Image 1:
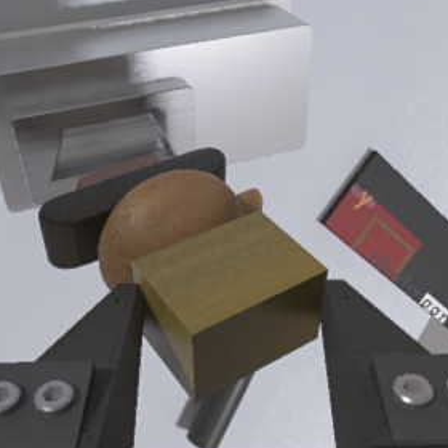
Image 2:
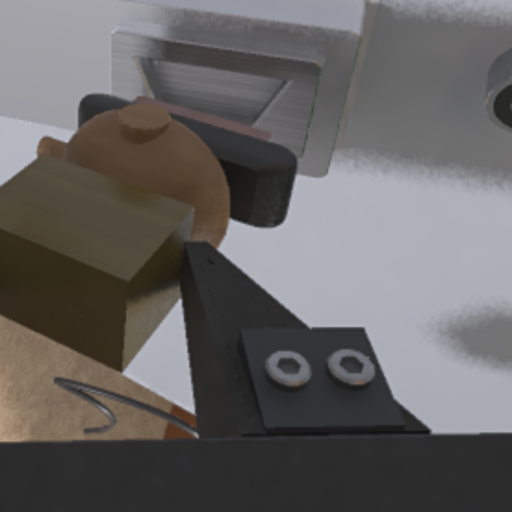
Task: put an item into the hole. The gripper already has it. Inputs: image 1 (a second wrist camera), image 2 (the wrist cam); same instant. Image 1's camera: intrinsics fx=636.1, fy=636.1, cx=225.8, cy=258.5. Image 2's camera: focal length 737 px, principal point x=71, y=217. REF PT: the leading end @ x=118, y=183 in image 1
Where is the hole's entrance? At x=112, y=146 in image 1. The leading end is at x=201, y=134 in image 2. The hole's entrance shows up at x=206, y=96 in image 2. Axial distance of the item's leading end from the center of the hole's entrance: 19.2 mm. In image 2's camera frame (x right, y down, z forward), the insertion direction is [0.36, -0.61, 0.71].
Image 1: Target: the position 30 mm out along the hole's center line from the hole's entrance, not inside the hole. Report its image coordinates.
x=140, y=196
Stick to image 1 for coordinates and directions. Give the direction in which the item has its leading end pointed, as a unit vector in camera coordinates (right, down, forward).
[-0.55, -0.55, 0.62]
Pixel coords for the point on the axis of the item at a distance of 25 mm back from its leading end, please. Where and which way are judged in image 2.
x=152, y=184
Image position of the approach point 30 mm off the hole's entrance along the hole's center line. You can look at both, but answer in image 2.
x=176, y=160
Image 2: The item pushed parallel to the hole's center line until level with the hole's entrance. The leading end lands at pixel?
x=219, y=95
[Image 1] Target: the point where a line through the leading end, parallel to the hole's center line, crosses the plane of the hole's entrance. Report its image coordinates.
x=101, y=152
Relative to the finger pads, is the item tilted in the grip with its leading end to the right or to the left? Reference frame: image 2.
Right
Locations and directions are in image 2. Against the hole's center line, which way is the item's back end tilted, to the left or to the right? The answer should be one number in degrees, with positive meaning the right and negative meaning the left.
-12
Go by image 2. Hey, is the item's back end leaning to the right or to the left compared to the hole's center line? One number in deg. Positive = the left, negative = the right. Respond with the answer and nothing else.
12
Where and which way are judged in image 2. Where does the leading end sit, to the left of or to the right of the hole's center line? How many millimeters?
2.9 mm right
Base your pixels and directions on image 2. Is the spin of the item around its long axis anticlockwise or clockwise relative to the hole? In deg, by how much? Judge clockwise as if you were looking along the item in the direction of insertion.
0 degrees
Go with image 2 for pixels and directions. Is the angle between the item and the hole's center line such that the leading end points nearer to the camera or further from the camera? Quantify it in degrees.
1 degree further
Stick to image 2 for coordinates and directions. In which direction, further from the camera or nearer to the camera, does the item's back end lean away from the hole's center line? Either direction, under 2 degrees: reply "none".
none
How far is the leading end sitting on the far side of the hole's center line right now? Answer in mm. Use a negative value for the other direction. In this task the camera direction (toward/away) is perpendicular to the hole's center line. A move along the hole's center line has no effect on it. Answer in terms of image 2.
-1.9
